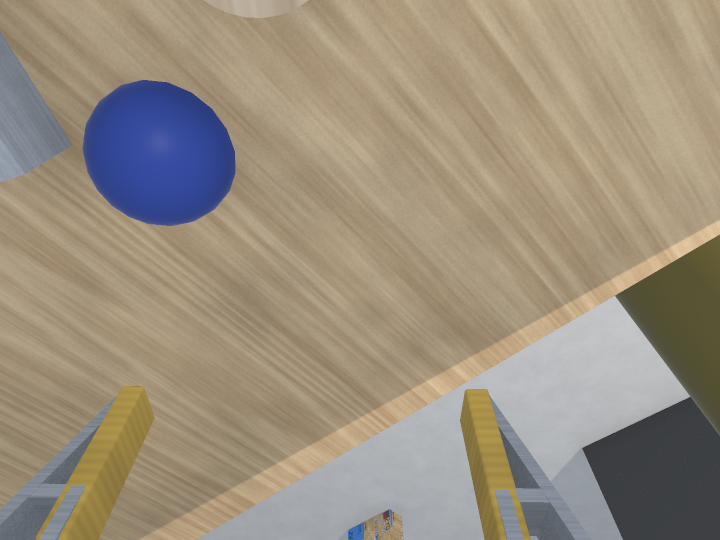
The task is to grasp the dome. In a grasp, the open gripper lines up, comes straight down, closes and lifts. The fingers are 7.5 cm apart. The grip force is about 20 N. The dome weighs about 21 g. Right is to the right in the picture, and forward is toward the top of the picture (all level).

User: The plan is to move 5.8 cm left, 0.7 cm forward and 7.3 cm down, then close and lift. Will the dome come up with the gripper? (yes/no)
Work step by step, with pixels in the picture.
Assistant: Open fingertips: (61, 232) and (269, 234)
Their height above the table: 1.6 cm
Way in: clear.
The fingers overlap it by 0.1 cm from their tips.
They only catch its edge, so the first finger pushes it aside.
Answer: no
